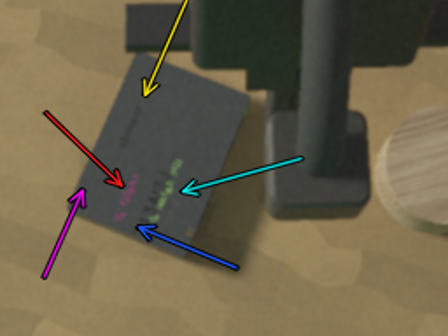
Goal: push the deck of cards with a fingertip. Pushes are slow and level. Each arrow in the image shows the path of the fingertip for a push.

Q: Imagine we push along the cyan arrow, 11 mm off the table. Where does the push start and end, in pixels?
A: From (301, 158) to (182, 191)

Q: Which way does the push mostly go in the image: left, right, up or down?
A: left

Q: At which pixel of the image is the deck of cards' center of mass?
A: (160, 155)

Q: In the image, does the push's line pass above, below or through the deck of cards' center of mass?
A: Below it

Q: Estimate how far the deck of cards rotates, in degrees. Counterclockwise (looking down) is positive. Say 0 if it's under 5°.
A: -16
